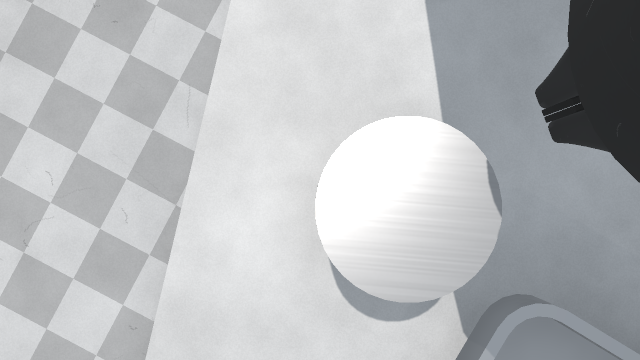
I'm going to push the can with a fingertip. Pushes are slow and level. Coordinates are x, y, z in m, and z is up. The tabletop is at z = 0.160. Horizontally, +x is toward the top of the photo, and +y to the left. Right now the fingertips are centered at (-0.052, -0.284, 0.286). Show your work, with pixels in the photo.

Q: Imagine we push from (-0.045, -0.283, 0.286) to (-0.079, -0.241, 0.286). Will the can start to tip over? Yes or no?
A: Center of mass: (385, 207)
Path: (556, 86) to (414, 200)
The push is 0.126 m up, and the edge of the base is 0.026 m past the center of mass.
Tipping takes table friction over about 0.2, and most tables have more.
Answer: Yes
